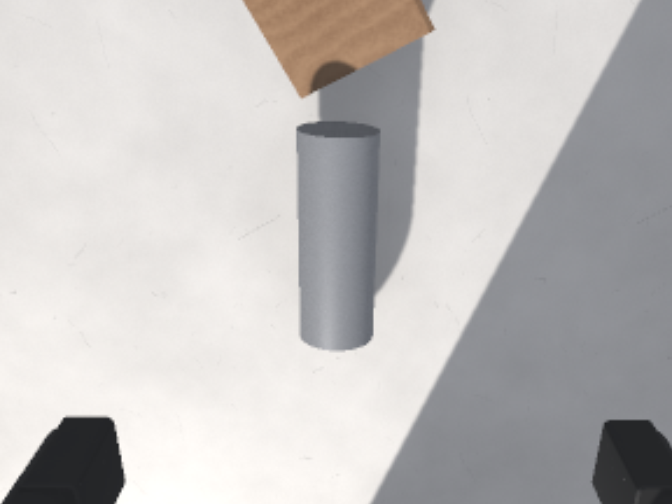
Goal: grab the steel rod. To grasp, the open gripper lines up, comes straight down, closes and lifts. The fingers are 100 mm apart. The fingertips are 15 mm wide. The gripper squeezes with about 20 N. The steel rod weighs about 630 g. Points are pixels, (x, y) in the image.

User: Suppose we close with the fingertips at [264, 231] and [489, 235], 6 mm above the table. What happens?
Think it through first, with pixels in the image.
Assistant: Way in: clear.
The fingers overlap it by 27 mm from their tips.
Width at the pads: 33 mm
Once gripped, the pads press on it head-on.
Weight: about 630 g
Center of mass: [337, 239], 0 mm horizontally from the middle of where it's gripped
The pads can hold that.
Answer: It's held firmly, and lifts cleanly.
